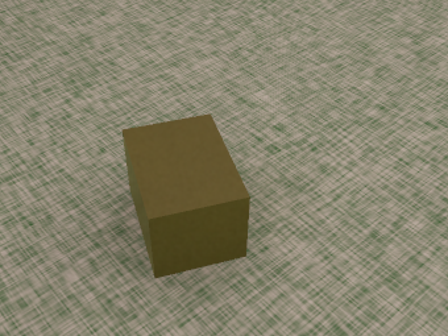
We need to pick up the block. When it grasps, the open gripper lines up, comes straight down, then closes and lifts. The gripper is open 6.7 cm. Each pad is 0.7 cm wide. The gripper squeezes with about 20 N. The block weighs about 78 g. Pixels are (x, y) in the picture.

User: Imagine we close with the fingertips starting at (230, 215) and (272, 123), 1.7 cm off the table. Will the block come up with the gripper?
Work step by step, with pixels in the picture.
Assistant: Way in: a finger hits the block at (238, 182).
Answer: No.
